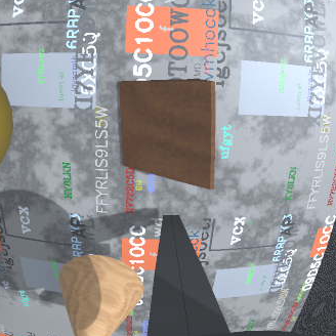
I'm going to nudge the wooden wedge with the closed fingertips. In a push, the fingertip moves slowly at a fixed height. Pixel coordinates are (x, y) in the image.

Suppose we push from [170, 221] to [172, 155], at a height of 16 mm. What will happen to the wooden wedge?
It slides along with almost no turn.
